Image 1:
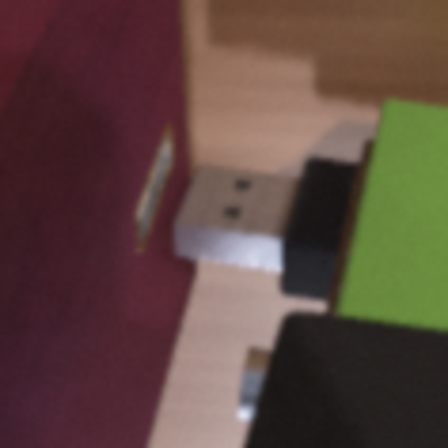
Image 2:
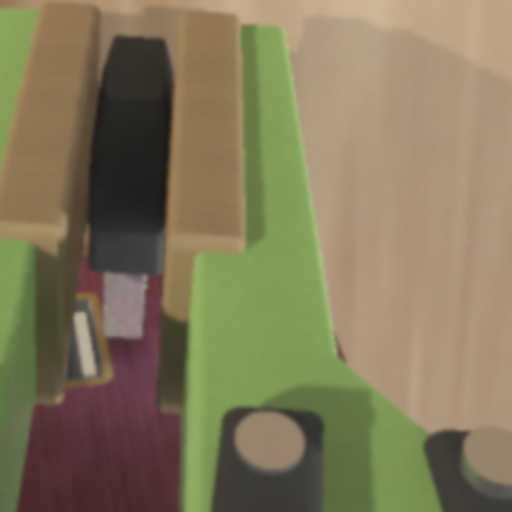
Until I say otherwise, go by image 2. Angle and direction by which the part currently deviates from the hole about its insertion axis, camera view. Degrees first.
13° clockwise

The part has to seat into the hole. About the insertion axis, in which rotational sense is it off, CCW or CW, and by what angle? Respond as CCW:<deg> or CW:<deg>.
CW:13

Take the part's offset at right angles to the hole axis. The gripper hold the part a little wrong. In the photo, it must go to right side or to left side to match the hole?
Left side

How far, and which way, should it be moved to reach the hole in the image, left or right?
5.6 mm left

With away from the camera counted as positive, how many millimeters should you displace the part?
-3.9 mm

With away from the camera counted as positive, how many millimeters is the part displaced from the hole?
3.9 mm
